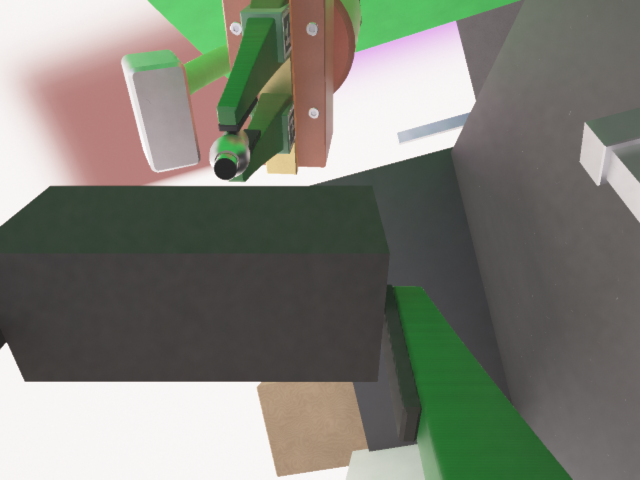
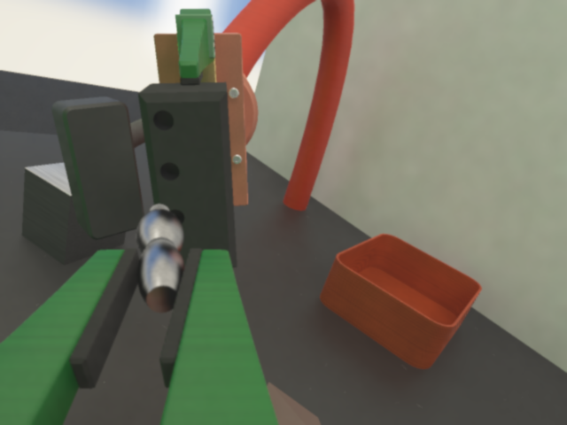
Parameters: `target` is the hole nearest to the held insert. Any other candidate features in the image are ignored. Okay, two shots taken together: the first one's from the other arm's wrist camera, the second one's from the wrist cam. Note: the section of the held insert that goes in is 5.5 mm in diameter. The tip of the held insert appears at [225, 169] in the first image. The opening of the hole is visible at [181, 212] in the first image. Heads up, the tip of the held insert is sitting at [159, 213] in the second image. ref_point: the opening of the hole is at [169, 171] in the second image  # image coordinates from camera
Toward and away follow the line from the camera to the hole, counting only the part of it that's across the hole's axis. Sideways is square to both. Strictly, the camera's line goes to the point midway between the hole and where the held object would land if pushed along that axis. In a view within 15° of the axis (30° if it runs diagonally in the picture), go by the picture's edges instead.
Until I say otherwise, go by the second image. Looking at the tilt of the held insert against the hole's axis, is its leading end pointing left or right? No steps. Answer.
left
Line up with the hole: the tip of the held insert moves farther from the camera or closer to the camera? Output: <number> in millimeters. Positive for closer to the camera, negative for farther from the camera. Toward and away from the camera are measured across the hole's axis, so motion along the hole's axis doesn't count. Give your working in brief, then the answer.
Leading end at [159, 213], hole at [169, 171]
Gap along the axis ≈ 20.0 mm
Pushed straight in, it lands at [168, 188]
Its miss has a component of 16.1 px farther from the camera
Scale that way ≈ 3.1 px/mm
Offset = 16.1 / 3.1 = 5.2 mm
So: +5.2
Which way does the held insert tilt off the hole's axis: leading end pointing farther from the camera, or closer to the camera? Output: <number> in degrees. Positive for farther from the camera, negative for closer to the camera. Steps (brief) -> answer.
Leading end at [159, 213]
30 mm back along its center line: [161, 257]
If it were straight, that would be at [139, 273]
The difference has a component of 19.9 px closer to the camera
At about 4.4 px/mm, that's 19.9 / 4.4 = 4.5 mm
Its tail end leans asin(4.5 / 30) = 9° that way, so its leading end points farther from the camera
So: +9
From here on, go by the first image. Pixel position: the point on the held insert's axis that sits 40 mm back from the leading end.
[235, 141]
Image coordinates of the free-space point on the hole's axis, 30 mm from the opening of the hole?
[211, 158]
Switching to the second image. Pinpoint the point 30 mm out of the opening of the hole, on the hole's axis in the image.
[156, 210]
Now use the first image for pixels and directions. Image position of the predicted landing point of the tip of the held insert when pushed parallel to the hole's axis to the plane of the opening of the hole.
[207, 206]
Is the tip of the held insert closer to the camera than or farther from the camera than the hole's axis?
closer
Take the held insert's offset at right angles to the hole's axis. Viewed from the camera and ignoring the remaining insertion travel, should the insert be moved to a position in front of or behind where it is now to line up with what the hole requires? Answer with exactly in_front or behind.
behind
